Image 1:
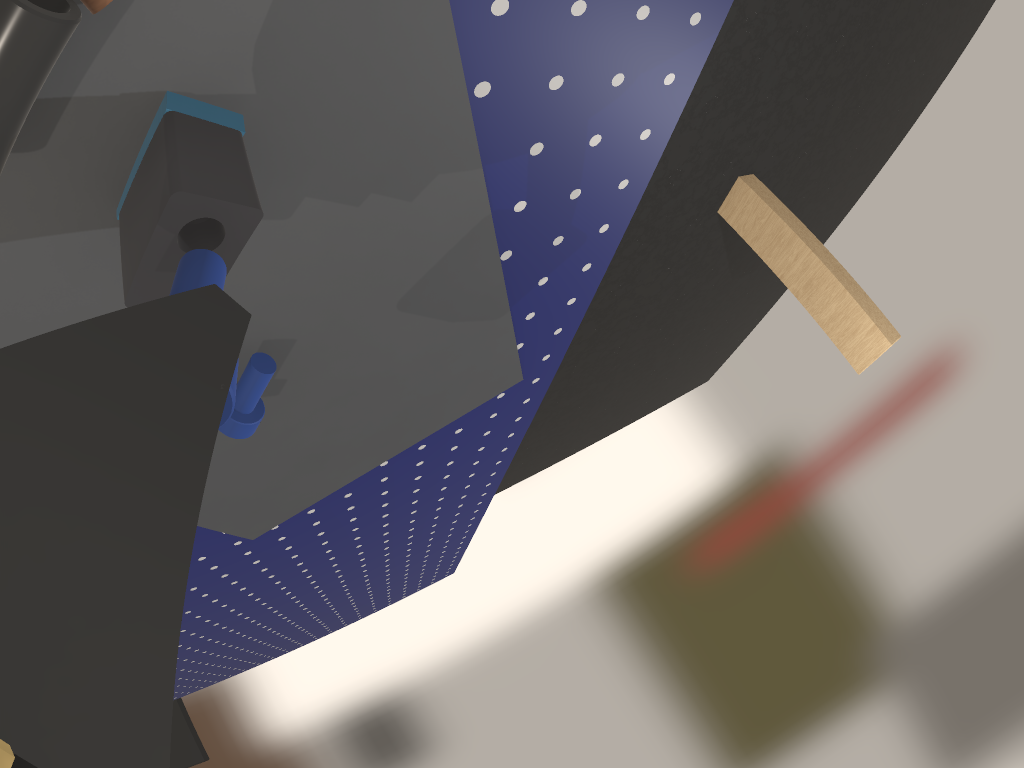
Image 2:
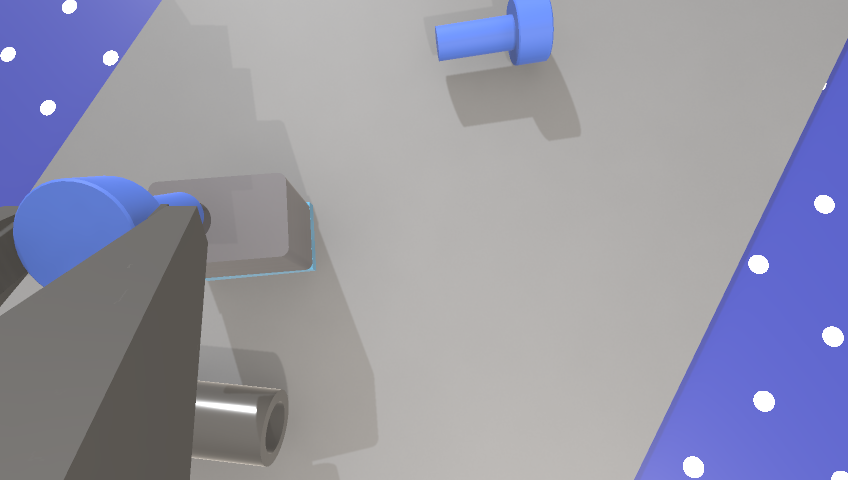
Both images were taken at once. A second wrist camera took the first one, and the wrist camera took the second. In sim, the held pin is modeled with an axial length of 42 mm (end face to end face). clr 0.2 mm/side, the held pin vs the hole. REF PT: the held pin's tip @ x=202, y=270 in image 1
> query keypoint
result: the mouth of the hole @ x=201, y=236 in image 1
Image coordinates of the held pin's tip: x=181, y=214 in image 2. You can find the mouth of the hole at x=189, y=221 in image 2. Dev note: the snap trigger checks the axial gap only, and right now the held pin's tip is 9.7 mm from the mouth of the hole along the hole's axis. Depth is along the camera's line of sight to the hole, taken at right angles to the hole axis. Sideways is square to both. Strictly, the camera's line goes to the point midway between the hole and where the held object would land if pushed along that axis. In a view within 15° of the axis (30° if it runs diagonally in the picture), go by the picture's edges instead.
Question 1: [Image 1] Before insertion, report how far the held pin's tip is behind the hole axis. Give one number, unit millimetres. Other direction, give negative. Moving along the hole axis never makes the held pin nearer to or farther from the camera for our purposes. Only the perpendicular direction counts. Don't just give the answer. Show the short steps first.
Image 1: tip at x=202, y=270, hole at x=201, y=236
Image 2: tip at x=181, y=214, hole at x=189, y=221
Let g be the gap along the axis, d the offset away from image 1's camera, and s the offset to the right in image 1
s ≈ -1.3 mm
In image 1 it looks 8.0 mm out along the axis: 0.7 g + 0.71 d = 8.0
In image 2 it looks 2.7 mm out along the axis: 0.46 g - 0.43 d + 0.77 s = 2.7
Solving: g = 9.7 mm, d = 1.7 mm
=> 1.7
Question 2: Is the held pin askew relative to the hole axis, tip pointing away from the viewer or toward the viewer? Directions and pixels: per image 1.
Away
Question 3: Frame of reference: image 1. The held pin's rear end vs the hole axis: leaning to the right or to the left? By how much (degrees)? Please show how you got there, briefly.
Tip at x=202, y=270
10 mm back along its center line: x=196, y=295
If it were straight, that would be at x=208, y=300
The difference has a component of 11.2 px to the left
At about 4.14 px/mm, that's 11.2 / 4.14 = 2.7 mm
Its rear end leans asin(2.7 / 10) = 16° that way, so its tip points to the right
=> 16° left
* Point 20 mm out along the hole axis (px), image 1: x=213, y=296
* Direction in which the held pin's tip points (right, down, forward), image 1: [-0.26, -0.74, 0.61]
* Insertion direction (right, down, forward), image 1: [-0.45, -0.83, 0.32]
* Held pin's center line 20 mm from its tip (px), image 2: x=139, y=224
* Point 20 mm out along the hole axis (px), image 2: x=154, y=204
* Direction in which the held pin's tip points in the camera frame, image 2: [0.00, -0.19, 0.98]
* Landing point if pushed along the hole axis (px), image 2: x=196, y=221
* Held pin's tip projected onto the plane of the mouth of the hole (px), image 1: x=197, y=242
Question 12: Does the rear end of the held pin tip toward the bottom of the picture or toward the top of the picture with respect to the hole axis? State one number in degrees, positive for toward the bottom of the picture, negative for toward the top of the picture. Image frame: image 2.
19
